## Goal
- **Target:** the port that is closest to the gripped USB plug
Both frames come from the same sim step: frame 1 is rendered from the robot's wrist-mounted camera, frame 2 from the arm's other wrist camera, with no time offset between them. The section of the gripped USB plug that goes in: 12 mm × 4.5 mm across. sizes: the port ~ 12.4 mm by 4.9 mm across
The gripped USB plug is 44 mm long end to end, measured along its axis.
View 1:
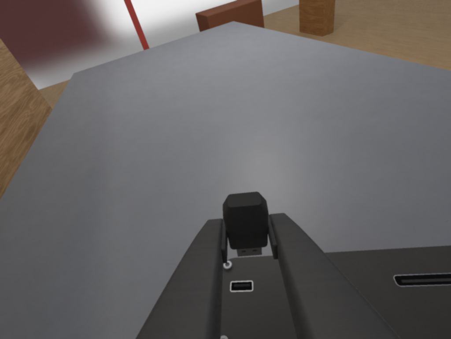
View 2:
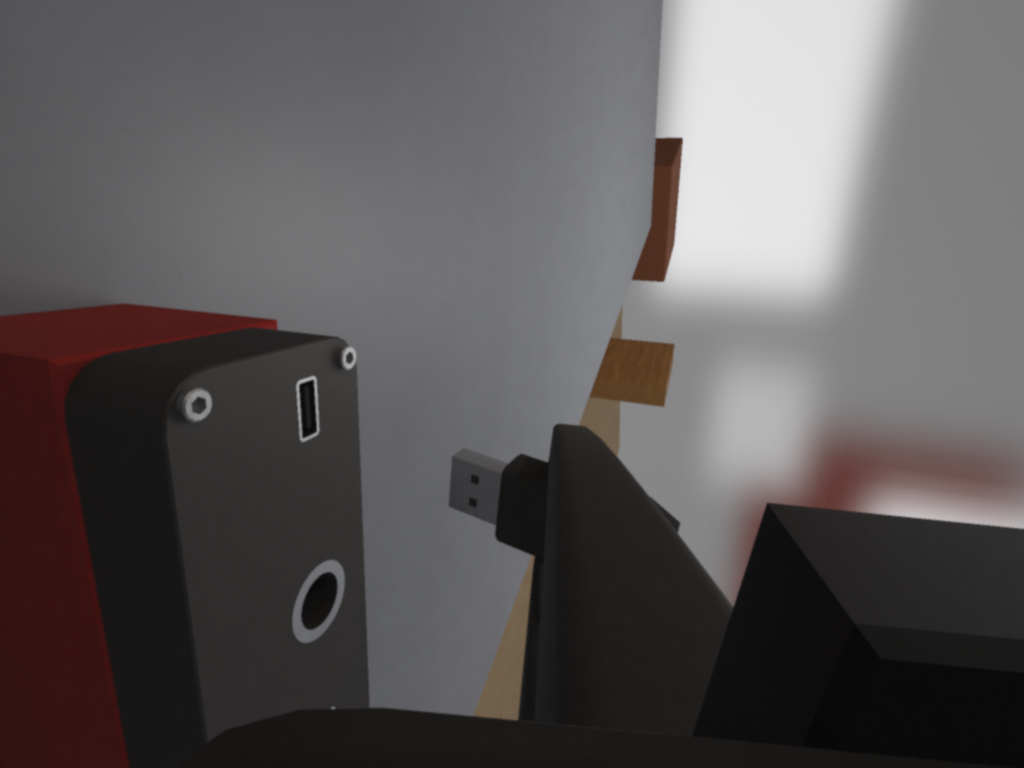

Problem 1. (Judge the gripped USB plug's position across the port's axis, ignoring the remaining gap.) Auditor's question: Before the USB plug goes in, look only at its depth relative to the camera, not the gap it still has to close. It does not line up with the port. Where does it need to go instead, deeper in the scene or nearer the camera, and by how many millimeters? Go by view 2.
Nearer the camera, 6 mm
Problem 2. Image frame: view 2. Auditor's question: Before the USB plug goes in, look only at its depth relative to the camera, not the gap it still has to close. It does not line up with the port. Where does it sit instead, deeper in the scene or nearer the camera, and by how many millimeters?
Deeper in the scene, 6 mm
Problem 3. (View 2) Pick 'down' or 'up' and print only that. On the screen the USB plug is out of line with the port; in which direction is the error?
down
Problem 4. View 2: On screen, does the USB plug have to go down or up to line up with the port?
Up
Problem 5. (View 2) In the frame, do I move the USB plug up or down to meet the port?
up
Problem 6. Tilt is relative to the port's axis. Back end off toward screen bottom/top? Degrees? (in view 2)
Toward screen bottom, 8°
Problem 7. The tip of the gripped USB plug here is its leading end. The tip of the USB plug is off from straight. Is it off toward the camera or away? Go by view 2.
away
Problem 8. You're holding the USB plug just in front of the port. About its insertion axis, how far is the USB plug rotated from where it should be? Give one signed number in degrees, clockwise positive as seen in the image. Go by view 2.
-4°
